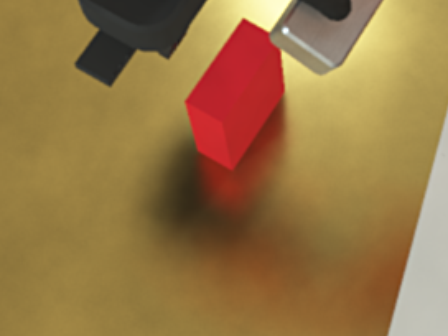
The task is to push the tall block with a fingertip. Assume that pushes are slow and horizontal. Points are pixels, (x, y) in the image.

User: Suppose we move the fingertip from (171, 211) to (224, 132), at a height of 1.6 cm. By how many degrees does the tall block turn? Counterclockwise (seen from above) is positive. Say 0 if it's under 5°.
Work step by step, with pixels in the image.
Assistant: In the image, it goes mostly up.
The center of mass is at (237, 96). Projected to the push's height, it's at (239, 109).
The push's line passes through the center of mass.
Pushing up, through the center of mass, slides it with almost no turn.
Answer: 0
